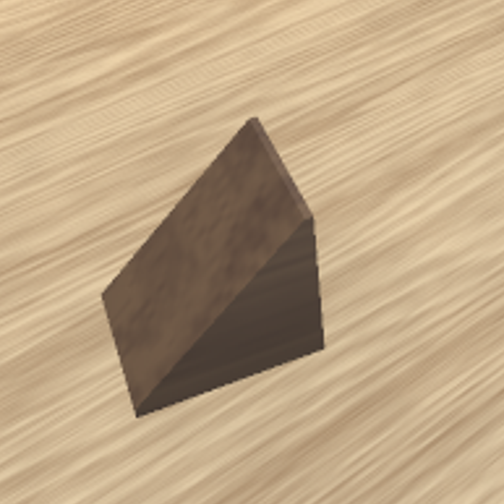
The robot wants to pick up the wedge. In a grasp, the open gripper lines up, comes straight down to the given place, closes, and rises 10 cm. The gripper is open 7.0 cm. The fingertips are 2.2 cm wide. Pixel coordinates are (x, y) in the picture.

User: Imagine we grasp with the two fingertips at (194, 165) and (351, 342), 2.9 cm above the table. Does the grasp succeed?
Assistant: Yes
